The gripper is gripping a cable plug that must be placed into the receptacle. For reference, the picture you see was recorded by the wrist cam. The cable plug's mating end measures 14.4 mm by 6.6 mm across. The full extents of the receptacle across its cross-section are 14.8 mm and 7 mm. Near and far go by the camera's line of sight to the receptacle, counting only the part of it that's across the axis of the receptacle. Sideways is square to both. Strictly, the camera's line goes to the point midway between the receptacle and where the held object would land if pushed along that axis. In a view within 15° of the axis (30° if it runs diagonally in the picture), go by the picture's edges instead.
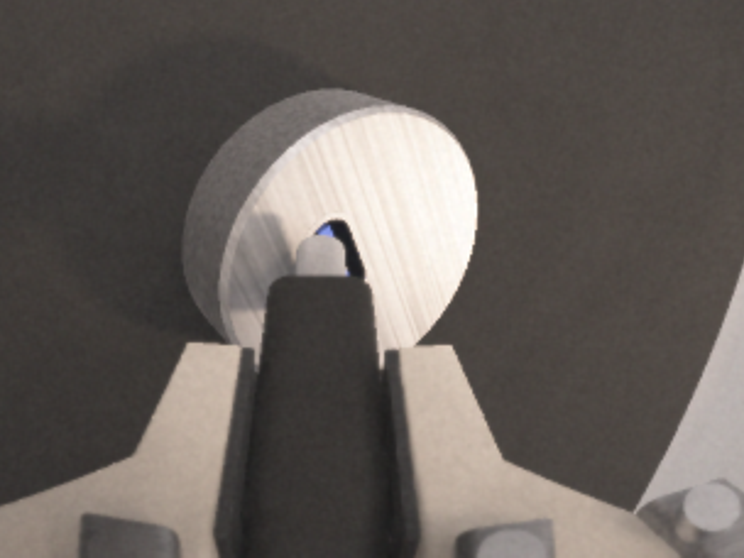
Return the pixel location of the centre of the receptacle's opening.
(338, 260)

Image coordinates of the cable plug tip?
(320, 275)

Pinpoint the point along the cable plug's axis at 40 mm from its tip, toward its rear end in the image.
(317, 527)

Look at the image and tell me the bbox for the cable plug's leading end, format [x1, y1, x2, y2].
[296, 234, 344, 312]

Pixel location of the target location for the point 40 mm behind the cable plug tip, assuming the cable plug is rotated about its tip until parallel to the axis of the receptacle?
(548, 423)

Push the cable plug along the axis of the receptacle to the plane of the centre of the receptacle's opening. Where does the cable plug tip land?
(311, 268)

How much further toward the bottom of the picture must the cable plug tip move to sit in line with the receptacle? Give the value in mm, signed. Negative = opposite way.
-3.2

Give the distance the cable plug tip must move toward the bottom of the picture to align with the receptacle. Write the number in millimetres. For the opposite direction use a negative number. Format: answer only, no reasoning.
-3.2

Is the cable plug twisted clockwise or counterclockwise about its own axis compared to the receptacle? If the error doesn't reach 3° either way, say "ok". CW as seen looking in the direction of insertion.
clockwise

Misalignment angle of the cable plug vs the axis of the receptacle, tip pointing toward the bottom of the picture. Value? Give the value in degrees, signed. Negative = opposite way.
-30

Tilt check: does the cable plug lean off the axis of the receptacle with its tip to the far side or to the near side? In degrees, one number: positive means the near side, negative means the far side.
-18

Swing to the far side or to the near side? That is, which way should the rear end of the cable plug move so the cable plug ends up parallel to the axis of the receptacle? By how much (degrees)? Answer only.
far side, 18°

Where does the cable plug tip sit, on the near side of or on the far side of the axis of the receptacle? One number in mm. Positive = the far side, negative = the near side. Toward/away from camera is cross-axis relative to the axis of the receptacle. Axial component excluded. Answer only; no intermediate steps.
-3.5

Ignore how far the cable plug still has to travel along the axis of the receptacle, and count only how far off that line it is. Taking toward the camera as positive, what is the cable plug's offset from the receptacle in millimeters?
3.5 mm
